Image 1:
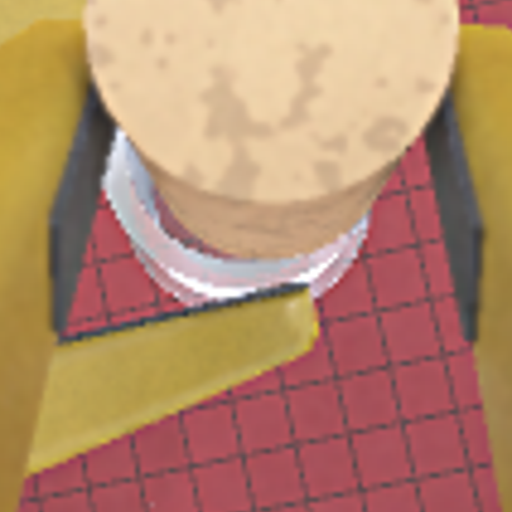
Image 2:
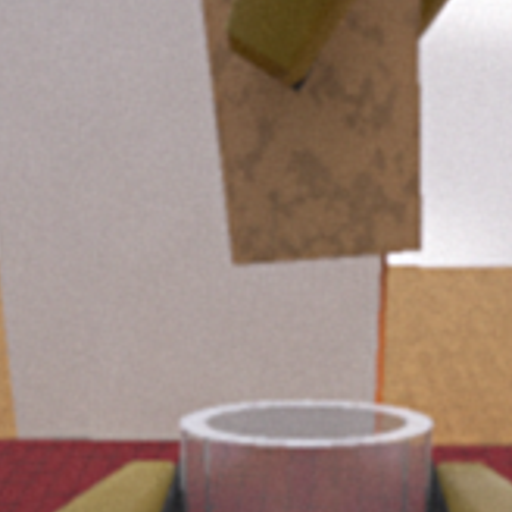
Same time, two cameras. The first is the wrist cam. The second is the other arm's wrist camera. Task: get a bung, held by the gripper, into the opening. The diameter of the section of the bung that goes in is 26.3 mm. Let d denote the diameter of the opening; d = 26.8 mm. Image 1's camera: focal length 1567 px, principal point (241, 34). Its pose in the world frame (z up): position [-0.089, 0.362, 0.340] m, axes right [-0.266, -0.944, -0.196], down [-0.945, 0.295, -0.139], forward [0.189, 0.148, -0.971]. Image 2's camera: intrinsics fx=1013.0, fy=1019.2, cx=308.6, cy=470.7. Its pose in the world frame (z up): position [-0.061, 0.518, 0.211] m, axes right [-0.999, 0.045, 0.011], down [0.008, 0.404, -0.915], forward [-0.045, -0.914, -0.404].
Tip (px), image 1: (269, 137)
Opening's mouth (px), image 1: (241, 142)
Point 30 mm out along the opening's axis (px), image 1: (237, 103)
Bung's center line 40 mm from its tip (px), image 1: (271, 32)
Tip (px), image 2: (327, 258)
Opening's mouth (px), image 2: (306, 420)
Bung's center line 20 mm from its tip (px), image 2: (316, 96)
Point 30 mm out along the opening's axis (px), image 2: (306, 183)
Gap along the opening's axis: 20.8 mm
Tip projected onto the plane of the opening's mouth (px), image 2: (326, 417)
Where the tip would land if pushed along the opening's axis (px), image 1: (268, 160)
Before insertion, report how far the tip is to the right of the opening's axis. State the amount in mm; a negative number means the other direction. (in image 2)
2.7
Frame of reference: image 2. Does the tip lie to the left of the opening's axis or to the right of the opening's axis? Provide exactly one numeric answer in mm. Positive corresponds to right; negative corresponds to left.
2.7
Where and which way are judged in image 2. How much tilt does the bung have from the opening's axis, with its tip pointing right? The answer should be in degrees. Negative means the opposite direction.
4.2
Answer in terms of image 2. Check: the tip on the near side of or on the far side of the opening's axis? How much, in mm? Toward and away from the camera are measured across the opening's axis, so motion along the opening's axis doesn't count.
Far side, 2.6 mm
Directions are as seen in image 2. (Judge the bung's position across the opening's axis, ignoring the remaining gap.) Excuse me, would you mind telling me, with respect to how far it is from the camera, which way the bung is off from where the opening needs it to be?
Too far from the camera
